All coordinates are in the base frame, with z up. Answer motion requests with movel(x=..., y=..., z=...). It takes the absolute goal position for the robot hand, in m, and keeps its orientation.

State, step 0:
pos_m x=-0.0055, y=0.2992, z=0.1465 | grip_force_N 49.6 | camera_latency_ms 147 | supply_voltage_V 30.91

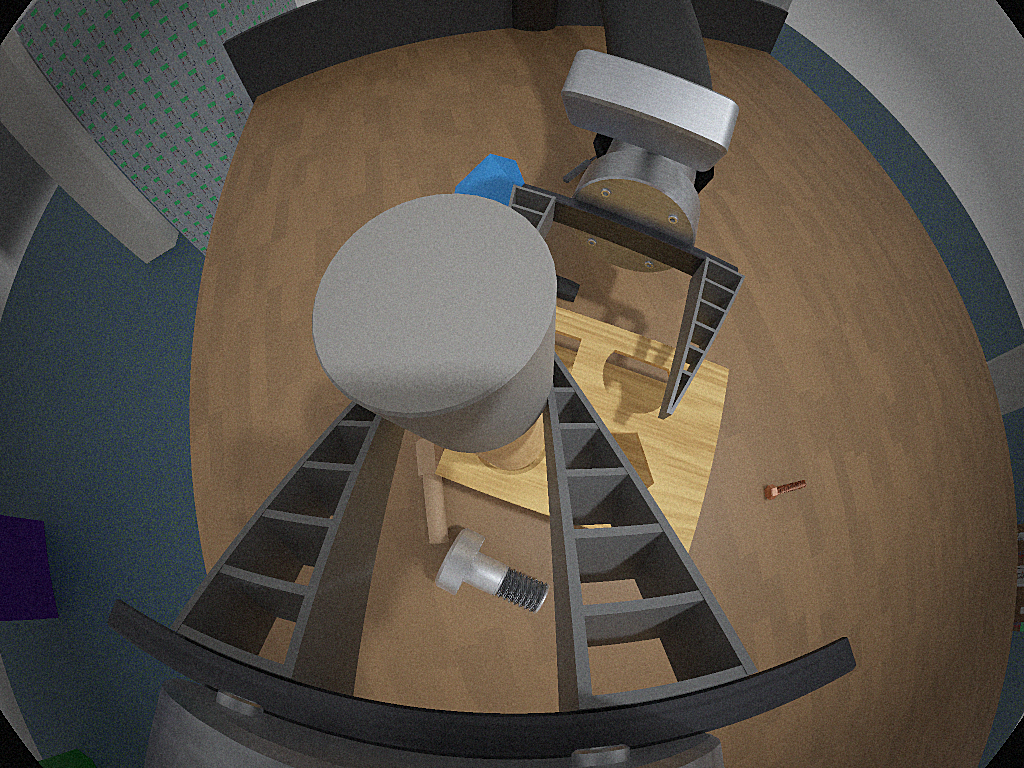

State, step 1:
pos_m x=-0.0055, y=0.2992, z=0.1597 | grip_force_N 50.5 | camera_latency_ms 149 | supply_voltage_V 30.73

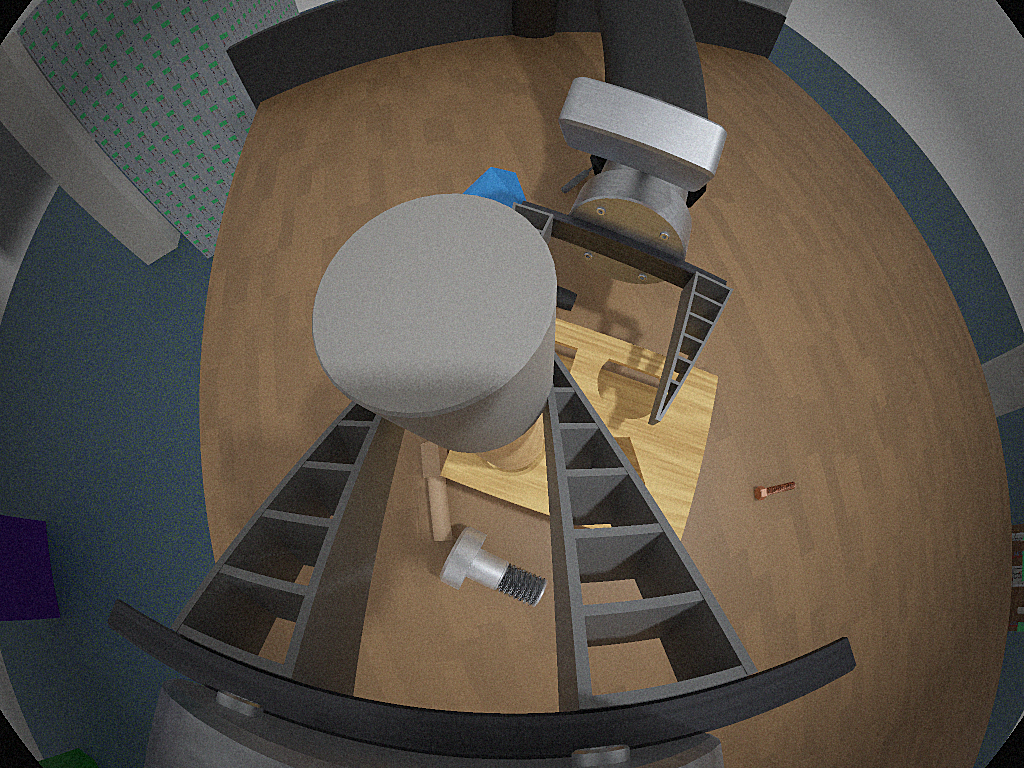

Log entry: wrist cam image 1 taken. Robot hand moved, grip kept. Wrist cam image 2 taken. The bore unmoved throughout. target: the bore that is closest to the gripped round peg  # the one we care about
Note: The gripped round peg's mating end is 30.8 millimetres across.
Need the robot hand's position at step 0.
x=-0.0055, y=0.2992, z=0.1465

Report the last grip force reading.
50.5 N
